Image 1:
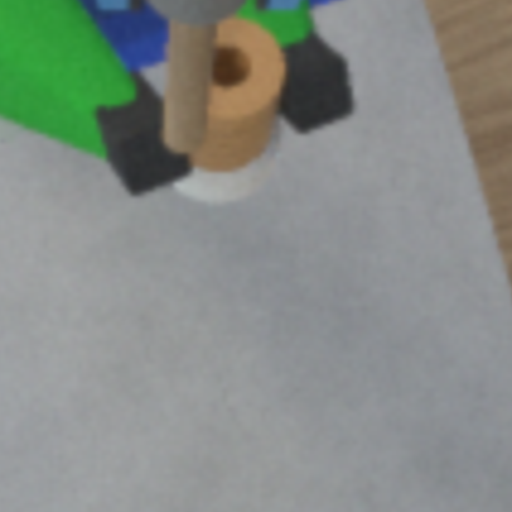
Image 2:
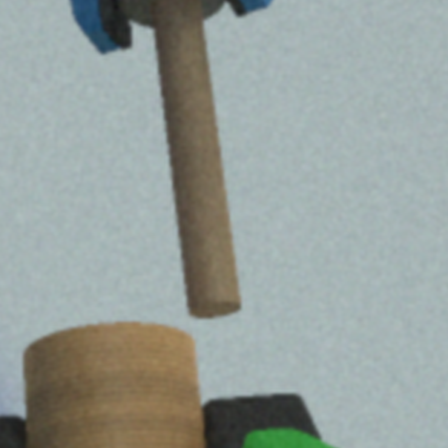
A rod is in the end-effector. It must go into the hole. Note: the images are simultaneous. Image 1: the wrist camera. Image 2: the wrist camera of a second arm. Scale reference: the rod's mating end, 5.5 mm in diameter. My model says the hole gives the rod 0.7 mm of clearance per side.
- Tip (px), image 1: [184, 134]
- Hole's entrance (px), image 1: [226, 65]
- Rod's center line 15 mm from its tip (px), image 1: [188, 76]
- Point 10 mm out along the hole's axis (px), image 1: [230, 30]
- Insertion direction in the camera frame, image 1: [-0.01, 0.51, 0.86]
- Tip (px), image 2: [214, 310]
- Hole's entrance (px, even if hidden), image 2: [109, 351]
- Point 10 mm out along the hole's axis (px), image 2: [101, 252]
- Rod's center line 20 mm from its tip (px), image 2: [191, 131]
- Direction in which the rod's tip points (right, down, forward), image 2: [0.11, 0.96, -0.26]
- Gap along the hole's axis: 7.0 mm
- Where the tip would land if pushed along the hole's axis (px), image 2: [221, 375]
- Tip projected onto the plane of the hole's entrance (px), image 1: [182, 156]

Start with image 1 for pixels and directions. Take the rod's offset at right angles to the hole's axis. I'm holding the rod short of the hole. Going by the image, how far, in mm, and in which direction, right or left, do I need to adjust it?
4.8 mm, right

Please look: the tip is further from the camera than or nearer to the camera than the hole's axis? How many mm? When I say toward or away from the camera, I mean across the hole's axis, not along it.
14.6 mm nearer

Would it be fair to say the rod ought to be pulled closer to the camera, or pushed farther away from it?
pushed

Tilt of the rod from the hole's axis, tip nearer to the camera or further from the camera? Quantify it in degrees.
3 degrees nearer

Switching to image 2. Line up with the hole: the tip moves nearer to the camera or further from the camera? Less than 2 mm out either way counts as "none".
Nearer

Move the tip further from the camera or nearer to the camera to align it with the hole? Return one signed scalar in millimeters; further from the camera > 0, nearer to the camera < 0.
-11.1

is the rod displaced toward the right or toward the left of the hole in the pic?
toward the right

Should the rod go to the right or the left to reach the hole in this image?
The left

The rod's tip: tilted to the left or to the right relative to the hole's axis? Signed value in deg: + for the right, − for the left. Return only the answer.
1

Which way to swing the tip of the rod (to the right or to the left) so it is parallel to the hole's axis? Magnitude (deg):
1 degree left
